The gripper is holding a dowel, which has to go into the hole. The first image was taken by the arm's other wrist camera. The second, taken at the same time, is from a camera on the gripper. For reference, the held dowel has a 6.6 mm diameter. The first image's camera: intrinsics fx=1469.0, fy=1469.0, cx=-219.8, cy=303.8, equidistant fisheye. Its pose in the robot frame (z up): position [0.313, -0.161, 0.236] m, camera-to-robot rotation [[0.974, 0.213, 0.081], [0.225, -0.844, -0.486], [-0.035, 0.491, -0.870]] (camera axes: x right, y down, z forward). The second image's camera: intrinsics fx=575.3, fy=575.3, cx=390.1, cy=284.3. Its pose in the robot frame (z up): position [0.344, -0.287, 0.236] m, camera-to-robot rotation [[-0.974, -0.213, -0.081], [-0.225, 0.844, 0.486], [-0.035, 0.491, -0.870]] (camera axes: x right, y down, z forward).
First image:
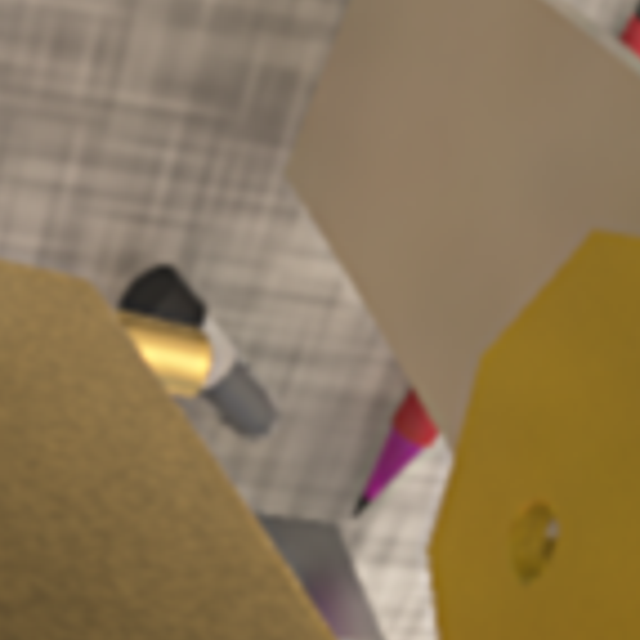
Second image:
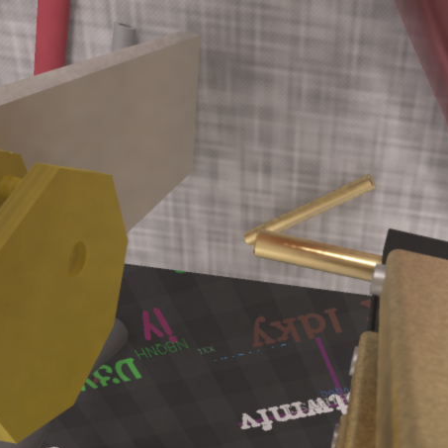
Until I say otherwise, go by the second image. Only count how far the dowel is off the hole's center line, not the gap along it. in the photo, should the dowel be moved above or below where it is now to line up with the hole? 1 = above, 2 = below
2

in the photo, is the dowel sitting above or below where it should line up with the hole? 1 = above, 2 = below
1

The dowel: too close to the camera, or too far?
Too far

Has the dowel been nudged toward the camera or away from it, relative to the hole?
Away from it

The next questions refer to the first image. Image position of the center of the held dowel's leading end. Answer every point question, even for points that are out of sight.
[200, 364]

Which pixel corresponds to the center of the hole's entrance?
[531, 540]

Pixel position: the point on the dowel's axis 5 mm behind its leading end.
[153, 354]

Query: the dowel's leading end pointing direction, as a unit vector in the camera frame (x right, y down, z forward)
[0.97, 0.21, 0.08]

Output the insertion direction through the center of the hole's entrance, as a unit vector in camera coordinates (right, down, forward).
[0.97, 0.21, 0.08]

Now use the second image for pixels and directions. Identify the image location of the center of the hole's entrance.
[79, 259]

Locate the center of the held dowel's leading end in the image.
[256, 242]

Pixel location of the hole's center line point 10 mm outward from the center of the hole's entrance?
[130, 270]

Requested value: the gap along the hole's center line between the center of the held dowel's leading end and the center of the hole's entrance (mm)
29.6 mm

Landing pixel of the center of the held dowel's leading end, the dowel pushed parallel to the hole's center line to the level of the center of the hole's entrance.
[126, 213]

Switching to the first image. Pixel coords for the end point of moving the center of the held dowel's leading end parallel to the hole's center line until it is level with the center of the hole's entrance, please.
[453, 422]
